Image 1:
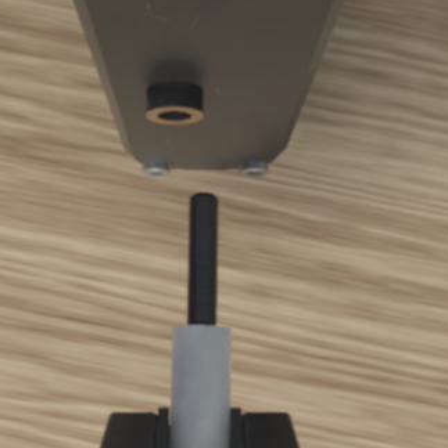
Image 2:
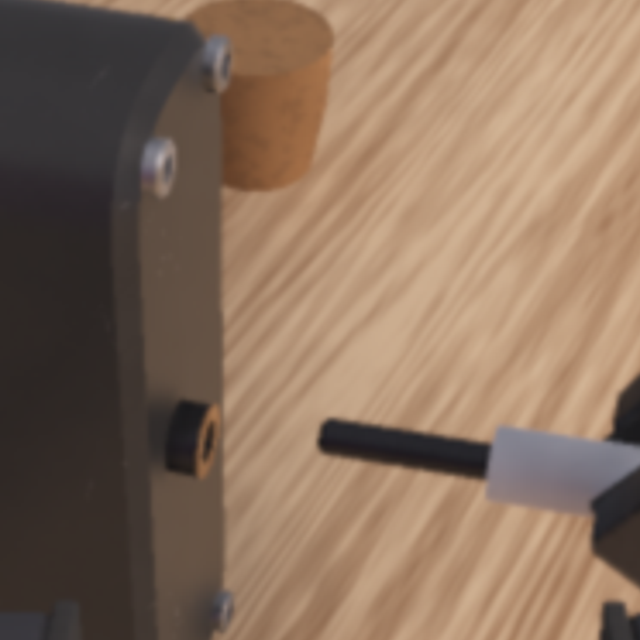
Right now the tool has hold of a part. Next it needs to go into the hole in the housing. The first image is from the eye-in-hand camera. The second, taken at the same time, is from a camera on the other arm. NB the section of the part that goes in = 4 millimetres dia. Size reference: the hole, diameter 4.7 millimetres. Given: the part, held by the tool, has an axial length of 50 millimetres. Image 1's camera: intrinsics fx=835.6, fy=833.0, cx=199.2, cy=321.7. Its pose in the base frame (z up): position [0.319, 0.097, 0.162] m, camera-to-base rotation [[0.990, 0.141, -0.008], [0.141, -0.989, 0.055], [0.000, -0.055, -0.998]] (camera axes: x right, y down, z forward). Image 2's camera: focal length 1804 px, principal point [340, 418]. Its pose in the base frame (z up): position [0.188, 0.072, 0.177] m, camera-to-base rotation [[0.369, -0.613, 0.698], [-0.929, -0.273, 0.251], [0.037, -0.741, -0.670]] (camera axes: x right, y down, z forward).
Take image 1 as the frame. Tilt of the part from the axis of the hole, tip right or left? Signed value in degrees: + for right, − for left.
1
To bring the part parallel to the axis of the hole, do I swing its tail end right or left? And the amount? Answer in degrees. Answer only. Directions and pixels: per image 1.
1 degree right
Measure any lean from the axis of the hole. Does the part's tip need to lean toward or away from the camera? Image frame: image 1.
It needs to lean toward the camera.
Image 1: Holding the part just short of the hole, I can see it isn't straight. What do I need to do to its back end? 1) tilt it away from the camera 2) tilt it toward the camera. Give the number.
1
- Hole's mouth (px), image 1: [174, 115]
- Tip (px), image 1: [204, 194]
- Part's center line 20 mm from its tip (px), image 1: [201, 343]
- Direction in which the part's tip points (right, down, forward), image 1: [0.02, -0.99, 0.11]
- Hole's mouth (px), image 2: [208, 441]
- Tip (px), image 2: [320, 435]
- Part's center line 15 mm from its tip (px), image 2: [464, 458]
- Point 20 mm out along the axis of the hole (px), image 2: [399, 478]
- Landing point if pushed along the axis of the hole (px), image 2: [219, 415]
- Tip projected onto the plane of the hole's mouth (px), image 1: [203, 115]
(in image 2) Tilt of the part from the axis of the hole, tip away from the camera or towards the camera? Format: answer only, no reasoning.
Away
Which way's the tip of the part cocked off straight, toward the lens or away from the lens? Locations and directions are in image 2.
Away
